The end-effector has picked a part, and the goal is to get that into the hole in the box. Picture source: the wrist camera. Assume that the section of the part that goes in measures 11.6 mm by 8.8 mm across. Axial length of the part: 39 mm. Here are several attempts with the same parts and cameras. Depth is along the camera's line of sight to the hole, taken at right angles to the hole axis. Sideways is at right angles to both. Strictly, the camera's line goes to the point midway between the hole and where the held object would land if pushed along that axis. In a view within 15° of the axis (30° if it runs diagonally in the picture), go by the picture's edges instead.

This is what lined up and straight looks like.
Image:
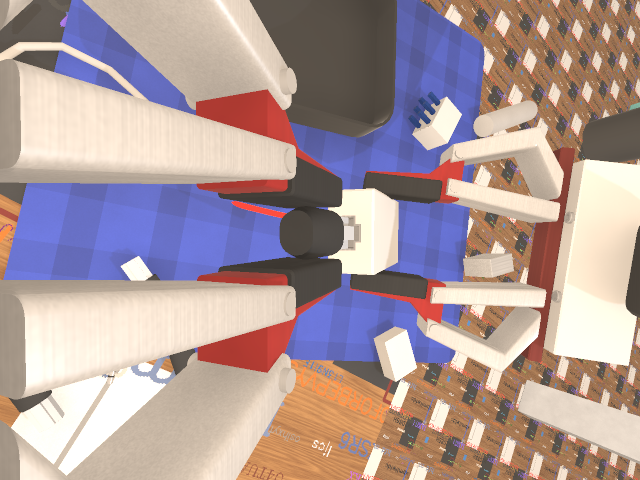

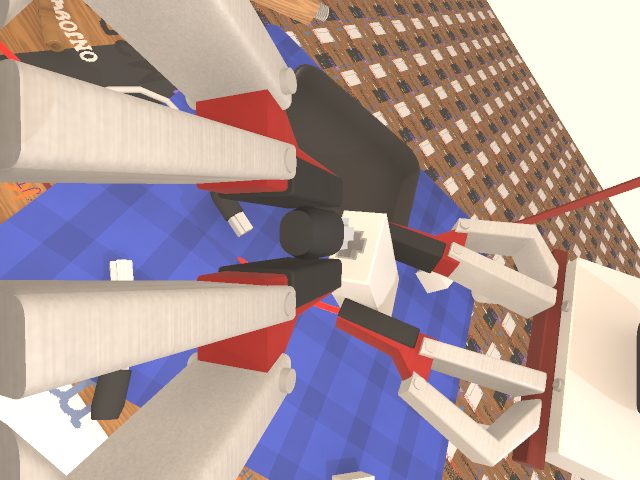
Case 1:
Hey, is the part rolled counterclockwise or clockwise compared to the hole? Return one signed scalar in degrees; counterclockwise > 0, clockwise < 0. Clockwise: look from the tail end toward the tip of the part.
3

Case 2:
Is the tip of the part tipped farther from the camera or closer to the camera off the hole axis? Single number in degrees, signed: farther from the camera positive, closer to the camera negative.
30

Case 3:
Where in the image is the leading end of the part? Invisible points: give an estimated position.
(340, 233)

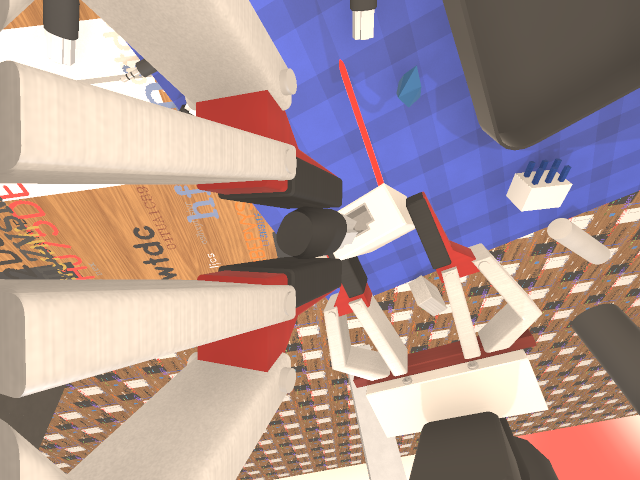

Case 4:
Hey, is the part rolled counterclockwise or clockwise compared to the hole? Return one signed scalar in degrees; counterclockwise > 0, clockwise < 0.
33

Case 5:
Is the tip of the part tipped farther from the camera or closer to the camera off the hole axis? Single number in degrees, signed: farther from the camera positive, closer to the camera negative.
-1

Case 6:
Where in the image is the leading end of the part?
(342, 231)

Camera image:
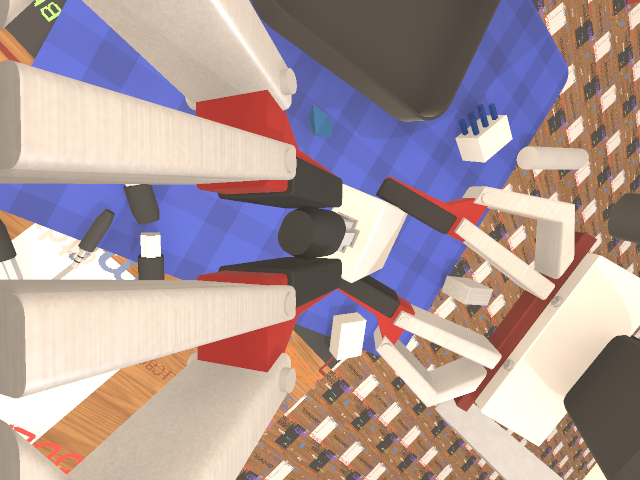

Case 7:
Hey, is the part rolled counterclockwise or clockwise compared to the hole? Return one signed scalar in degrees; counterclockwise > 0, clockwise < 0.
0

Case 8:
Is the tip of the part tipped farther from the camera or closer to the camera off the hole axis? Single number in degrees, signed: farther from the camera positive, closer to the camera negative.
0

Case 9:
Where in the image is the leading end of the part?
(340, 233)

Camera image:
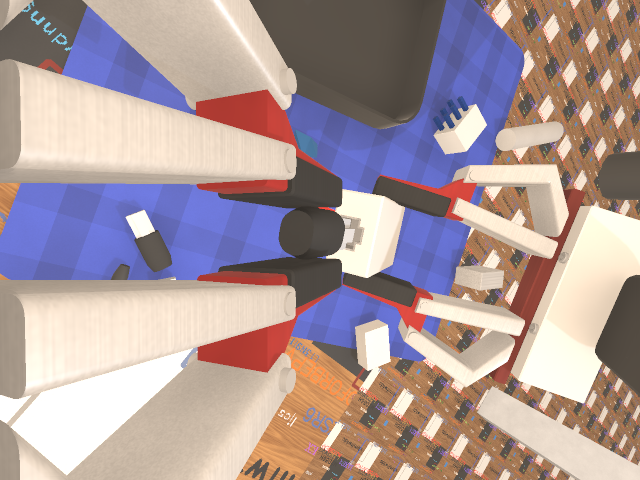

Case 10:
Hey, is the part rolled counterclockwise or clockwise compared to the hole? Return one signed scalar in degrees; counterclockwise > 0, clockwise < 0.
0

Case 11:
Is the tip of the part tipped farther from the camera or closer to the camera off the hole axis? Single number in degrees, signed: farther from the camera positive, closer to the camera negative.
0

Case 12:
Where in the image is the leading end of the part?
(340, 232)

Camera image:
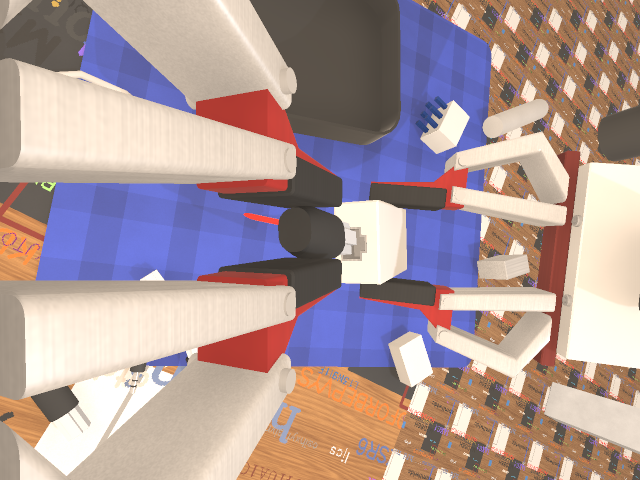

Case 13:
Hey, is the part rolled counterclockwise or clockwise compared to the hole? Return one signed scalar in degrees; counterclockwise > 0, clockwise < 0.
4

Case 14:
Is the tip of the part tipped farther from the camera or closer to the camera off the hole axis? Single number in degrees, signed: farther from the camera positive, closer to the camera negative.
1

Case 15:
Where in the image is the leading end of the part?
(342, 239)

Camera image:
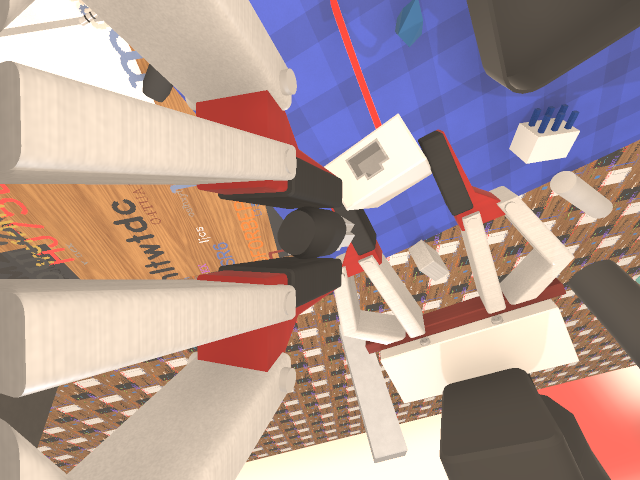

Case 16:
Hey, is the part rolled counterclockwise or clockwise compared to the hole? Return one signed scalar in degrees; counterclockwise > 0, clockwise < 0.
28

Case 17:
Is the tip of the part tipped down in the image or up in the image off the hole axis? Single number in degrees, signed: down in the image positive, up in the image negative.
5

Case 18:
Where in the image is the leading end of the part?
(340, 233)

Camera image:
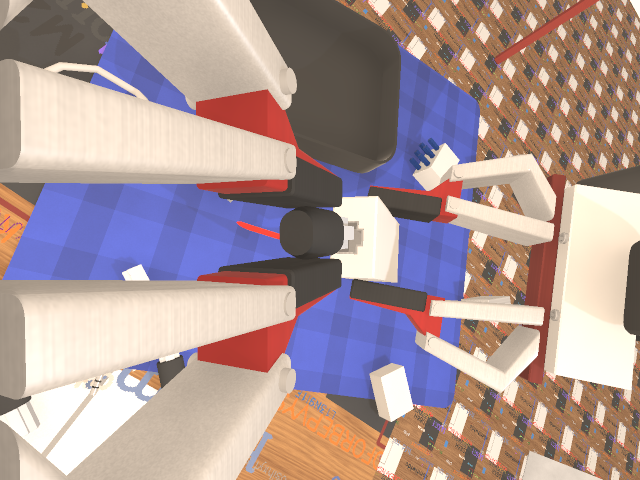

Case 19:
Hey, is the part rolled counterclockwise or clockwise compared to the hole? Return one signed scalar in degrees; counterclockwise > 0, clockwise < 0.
0

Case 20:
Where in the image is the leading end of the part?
(340, 233)
